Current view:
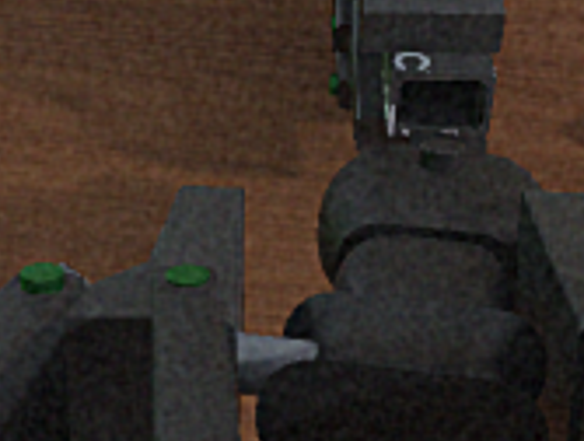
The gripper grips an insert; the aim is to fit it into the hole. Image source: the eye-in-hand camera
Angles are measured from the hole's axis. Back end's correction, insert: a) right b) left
a

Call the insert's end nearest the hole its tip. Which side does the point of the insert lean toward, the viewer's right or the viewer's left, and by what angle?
The viewer's right, 6°

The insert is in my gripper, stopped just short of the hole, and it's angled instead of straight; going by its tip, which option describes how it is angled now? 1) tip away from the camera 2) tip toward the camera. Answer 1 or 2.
1

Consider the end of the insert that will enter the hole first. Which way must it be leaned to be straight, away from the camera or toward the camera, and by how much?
Toward the camera, 21°
